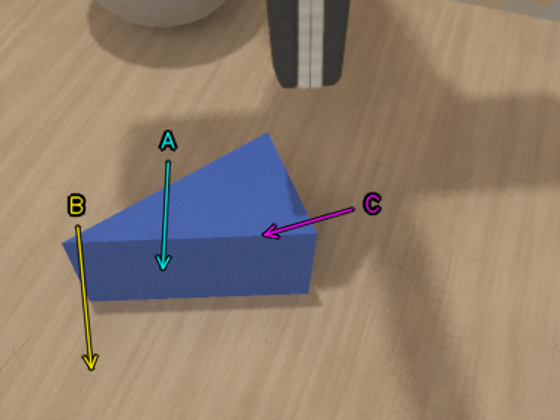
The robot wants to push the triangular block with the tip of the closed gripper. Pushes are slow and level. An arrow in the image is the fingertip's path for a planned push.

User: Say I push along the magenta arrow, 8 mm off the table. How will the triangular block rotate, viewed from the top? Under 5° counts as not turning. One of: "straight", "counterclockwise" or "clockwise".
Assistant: straight

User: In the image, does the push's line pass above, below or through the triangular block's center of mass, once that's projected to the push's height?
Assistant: Through it

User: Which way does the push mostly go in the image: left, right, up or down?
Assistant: left

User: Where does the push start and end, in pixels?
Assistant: From (352, 209) to (264, 234)
